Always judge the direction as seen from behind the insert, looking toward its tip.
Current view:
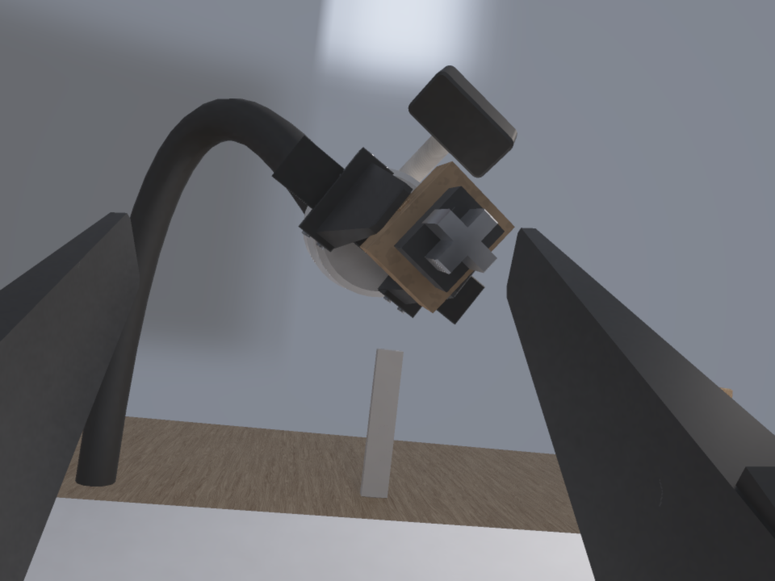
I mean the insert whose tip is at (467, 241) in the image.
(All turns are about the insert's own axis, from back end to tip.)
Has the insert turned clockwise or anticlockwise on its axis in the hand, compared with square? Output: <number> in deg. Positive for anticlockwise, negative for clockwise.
5

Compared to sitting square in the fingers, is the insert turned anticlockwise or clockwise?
Anticlockwise
